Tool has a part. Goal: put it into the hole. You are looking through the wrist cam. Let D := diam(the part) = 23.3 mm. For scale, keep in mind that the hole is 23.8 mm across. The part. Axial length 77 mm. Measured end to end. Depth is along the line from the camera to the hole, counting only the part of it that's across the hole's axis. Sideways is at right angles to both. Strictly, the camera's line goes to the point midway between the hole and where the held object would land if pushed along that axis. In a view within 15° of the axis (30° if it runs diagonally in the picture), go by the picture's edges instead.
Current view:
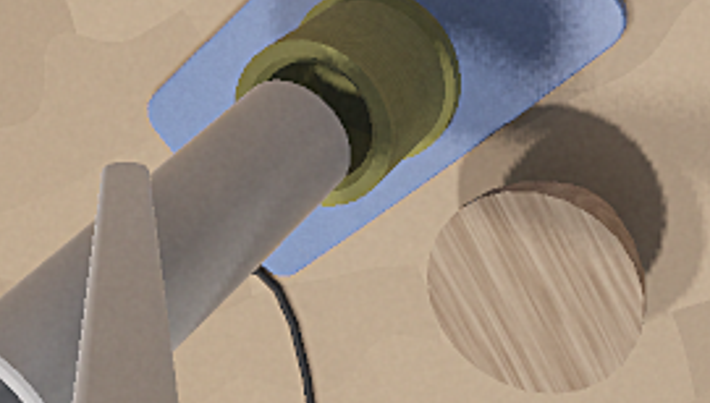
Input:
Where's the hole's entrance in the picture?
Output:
(310, 125)
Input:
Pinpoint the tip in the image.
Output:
(294, 137)
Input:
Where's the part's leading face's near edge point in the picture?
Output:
(331, 109)
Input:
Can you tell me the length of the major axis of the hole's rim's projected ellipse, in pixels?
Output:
128 px
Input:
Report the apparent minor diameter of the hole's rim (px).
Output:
103 px
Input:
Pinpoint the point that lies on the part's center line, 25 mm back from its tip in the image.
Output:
(214, 211)
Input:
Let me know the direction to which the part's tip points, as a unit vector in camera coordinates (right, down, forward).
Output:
[0.63, -0.48, 0.62]
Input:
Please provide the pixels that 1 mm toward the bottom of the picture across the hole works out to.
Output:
5.4
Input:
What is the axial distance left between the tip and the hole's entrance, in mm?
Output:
6.2 mm
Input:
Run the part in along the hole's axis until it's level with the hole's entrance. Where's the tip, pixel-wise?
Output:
(310, 125)
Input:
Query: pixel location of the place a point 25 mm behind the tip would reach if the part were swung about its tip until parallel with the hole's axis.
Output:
(221, 194)
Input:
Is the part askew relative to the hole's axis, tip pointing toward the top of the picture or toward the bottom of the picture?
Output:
up
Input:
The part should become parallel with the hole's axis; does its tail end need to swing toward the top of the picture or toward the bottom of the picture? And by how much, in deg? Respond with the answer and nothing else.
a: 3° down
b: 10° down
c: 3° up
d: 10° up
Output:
c
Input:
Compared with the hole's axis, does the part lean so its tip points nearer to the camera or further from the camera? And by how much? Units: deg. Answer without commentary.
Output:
nearer, 9°
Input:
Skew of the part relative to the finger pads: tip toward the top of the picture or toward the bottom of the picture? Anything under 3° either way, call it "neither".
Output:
up
